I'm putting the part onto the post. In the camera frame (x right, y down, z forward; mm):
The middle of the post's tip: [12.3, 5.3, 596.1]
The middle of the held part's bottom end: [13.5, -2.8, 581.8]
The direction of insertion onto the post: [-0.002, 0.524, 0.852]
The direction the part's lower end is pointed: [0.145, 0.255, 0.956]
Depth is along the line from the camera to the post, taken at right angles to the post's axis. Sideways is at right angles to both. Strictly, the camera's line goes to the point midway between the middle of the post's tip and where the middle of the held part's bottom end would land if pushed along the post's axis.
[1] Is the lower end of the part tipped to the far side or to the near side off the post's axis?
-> Far side
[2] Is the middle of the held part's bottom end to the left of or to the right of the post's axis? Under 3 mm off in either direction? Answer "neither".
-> neither
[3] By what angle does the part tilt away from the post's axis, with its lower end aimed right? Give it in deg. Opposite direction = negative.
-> +8
